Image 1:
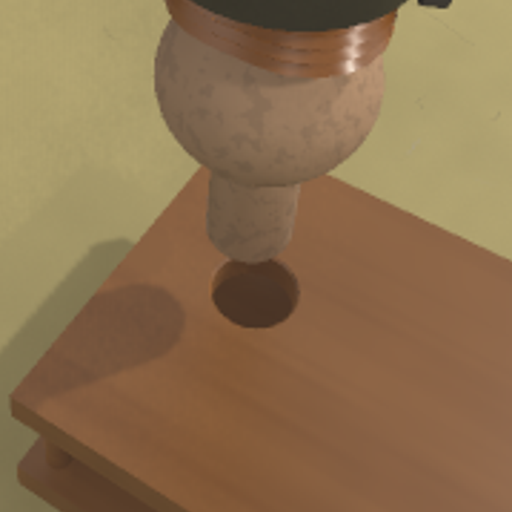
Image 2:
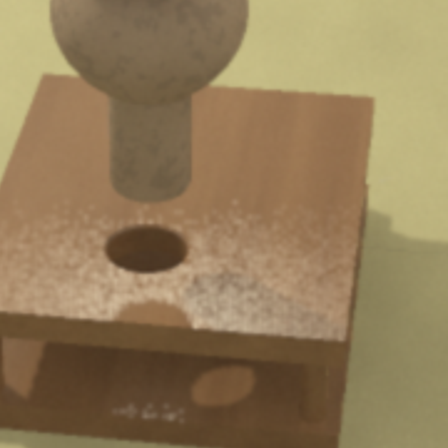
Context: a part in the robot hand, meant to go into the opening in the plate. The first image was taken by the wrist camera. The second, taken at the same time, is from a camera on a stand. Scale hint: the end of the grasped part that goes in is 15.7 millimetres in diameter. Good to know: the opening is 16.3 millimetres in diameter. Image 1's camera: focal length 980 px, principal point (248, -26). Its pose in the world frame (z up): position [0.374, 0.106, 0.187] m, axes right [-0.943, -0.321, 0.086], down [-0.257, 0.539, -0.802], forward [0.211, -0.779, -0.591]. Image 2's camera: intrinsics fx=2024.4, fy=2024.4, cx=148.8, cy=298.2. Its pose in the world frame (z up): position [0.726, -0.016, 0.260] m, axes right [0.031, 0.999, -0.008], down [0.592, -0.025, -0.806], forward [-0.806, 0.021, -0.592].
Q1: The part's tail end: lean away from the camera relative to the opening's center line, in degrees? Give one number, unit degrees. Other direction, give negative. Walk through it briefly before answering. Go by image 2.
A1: Leading end at (150, 181)
30 mm back along its center line: (149, 44)
If it were straight, that would be at (149, 44)
The difference has a component of 0.1 px toward the camera
At about 2.67 px/mm, that's 0.1 / 2.67 = 0.0 mm
Its tail end leans asin(0.0 / 30) = 0° that way
So: 0
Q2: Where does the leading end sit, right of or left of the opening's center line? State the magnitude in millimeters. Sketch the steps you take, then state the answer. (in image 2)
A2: Leading end at (150, 181), opening at (147, 248)
Gap along the axis ≈ 17.3 mm
Pushed straight in, it lands at (151, 255)
Its miss has a component of 3.9 px right
Scale that way ≈ 5.05 px/mm
Offset = 3.9 / 5.05 = 0.8 mm
So: right, 0.8 mm
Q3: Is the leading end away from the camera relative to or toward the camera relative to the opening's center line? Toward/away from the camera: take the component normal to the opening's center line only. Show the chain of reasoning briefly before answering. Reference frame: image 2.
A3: Image 2: leading end at (150, 181), opening at (147, 248)
Image 1: leading end at (248, 228), opening at (254, 288)
Let g be the gap along the axis, d the offset away from image 2's camera, and s the offset to the right in image 2
s ≈ 0.8 mm
In image 2 it looks 12.8 mm out along the axis: 0.82 g + 0.57 d = 12.8
In image 1 it looks -2.5 mm across the axis (right is positive): 0.97 d - 0.22 s = -2.5
Solving: g = 17.3 mm, d = -2.4 mm
So: toward
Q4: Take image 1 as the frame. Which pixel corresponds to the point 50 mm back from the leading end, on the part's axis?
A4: (277, 10)
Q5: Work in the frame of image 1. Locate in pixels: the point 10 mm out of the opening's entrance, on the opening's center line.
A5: (259, 255)
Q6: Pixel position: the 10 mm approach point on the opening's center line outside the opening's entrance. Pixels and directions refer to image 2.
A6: (146, 206)
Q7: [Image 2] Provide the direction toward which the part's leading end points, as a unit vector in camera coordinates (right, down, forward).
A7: [0.01, 0.81, 0.59]
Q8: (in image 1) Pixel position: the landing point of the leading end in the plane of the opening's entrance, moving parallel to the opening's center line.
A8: (241, 287)
